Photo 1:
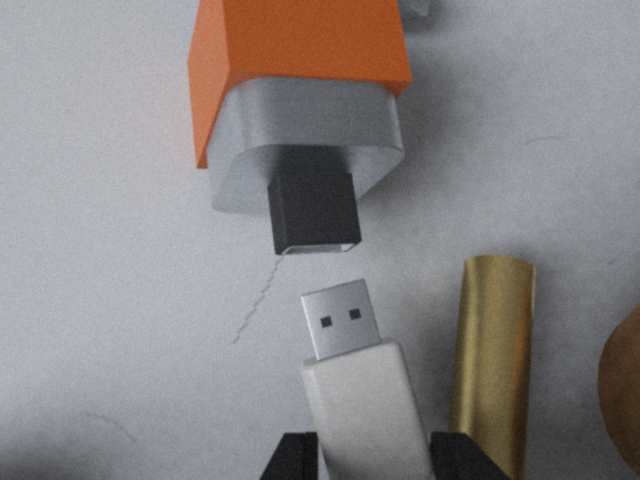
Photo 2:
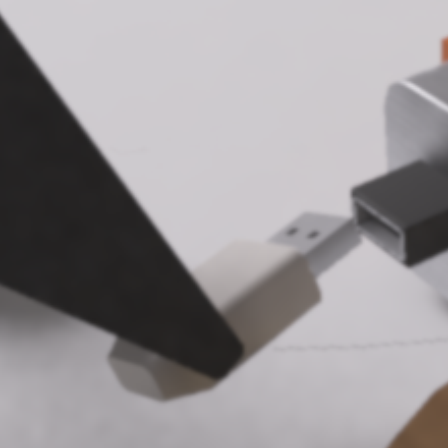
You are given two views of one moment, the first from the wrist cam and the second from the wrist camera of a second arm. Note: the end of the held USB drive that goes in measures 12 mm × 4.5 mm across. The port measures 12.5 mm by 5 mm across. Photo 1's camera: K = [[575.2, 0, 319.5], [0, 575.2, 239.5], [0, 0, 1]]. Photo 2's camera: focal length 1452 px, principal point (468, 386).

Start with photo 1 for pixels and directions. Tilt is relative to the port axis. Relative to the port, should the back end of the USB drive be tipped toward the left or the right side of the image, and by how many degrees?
Toward the left side, 7 degrees
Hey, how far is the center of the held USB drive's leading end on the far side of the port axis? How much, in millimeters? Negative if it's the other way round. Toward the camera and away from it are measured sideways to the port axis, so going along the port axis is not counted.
-4
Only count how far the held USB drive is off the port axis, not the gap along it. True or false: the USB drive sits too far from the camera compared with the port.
False
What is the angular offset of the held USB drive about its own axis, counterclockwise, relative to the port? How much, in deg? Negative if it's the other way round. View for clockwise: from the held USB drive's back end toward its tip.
+18
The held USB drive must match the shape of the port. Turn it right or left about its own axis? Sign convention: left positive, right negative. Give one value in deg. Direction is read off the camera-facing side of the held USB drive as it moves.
-18
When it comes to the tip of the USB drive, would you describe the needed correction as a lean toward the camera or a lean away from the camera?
Away
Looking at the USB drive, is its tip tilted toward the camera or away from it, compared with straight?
toward
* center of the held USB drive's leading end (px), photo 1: (331, 286)
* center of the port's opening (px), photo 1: (318, 249)
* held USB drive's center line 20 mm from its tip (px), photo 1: (360, 394)
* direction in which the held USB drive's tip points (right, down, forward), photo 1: [-0.26, -0.96, 0.05]
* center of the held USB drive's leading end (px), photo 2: (334, 225)
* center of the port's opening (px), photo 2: (378, 228)
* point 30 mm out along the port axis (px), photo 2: (214, 300)
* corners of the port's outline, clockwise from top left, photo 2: (354, 198), (401, 232), (402, 259), (356, 224)
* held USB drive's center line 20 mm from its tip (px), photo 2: (240, 298)
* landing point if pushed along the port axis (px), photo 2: (377, 207)
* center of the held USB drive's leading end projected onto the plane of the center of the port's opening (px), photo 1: (325, 243)
